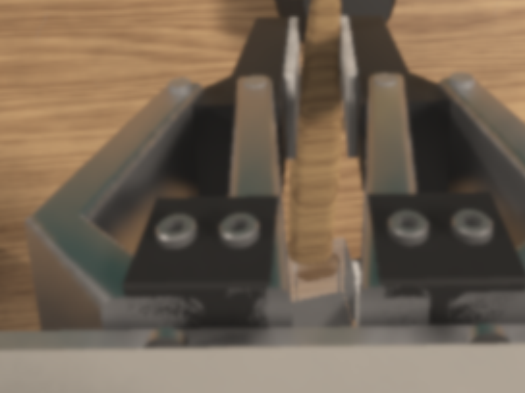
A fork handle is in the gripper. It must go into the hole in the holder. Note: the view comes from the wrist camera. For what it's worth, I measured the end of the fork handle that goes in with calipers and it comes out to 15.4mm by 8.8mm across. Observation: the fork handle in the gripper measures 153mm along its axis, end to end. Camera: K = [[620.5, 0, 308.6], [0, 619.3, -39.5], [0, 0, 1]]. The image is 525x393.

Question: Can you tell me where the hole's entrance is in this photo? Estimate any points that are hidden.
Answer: [317, 265]
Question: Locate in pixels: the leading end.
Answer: [309, 257]
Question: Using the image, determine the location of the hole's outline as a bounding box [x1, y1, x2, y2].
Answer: [294, 250, 340, 281]
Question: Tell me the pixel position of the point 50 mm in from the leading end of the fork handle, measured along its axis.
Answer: [315, 163]
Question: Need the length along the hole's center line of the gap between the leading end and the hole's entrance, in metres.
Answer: 0.007 m
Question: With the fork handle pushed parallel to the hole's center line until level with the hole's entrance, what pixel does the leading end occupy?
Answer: [310, 268]
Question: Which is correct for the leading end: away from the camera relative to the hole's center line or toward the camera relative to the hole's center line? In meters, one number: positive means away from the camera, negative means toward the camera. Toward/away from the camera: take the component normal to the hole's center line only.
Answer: -0.001
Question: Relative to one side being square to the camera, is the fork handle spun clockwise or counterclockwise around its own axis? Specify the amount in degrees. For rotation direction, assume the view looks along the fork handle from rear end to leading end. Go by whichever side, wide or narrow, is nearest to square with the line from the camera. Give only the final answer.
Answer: counterclockwise, 11°
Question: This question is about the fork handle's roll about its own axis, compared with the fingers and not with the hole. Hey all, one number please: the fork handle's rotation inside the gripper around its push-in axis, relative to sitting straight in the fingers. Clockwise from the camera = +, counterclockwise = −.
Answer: -8°
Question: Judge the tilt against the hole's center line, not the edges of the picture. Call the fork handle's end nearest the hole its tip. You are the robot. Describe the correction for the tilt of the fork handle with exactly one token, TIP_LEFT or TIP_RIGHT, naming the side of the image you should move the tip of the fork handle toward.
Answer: TIP_RIGHT
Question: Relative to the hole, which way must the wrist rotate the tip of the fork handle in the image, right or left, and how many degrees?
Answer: Right, 3 degrees
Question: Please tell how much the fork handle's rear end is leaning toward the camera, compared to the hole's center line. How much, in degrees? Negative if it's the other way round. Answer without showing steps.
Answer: 0
